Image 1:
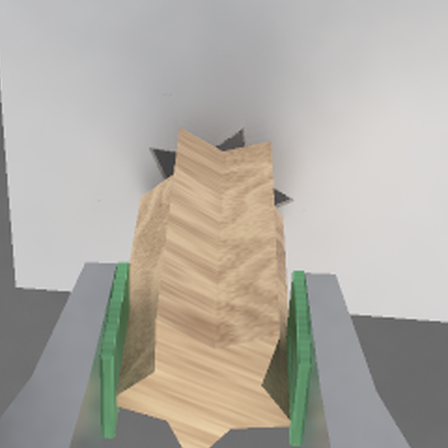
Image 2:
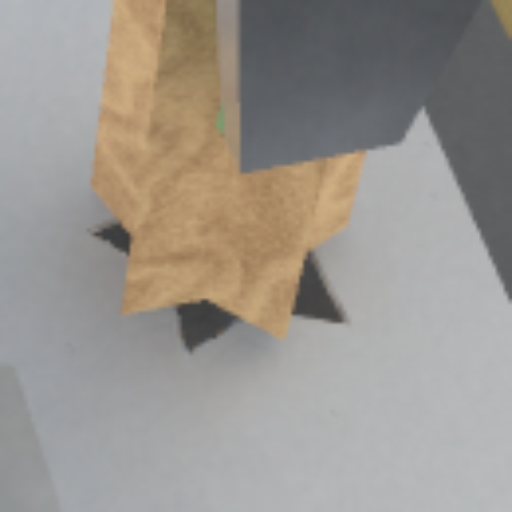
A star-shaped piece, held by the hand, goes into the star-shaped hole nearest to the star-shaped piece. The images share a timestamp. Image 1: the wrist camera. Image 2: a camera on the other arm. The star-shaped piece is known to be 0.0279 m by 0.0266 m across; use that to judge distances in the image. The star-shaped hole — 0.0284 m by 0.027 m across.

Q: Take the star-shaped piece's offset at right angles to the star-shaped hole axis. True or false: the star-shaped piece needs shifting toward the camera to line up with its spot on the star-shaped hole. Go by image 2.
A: False
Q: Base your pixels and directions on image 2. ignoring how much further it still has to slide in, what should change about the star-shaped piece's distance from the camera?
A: make it farther
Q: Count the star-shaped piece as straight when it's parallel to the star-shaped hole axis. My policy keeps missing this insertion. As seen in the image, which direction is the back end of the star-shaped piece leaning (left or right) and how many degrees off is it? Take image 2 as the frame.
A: Left, 2 degrees
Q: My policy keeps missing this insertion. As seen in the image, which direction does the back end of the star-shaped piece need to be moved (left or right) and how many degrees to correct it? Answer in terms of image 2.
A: Right, 2 degrees
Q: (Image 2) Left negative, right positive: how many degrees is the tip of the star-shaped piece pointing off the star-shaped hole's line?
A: 2°
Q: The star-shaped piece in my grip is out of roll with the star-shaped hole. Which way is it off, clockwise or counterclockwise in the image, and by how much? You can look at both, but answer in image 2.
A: Clockwise, by 24°.
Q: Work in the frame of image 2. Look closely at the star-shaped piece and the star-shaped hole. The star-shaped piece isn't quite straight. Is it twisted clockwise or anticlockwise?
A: clockwise
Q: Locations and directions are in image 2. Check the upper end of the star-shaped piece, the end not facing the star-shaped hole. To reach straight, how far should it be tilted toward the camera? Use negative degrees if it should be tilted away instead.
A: 2°
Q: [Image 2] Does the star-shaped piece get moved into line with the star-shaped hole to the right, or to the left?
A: right
